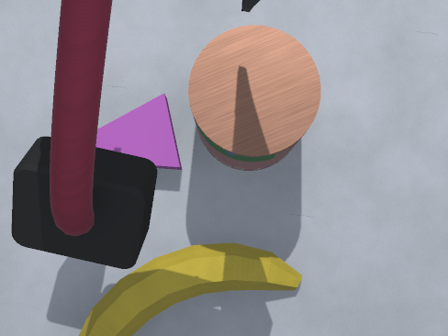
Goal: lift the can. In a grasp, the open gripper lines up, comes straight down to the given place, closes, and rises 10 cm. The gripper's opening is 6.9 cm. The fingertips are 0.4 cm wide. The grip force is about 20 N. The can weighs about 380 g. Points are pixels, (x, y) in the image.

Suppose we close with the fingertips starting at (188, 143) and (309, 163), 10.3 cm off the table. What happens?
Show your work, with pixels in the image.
Way in: clear.
The fingers overlap it by 0.7 cm from their tips.
They meet a corner or a slope.
That's too steep for friction to hold.
Answer: It slips out as the fingers close.
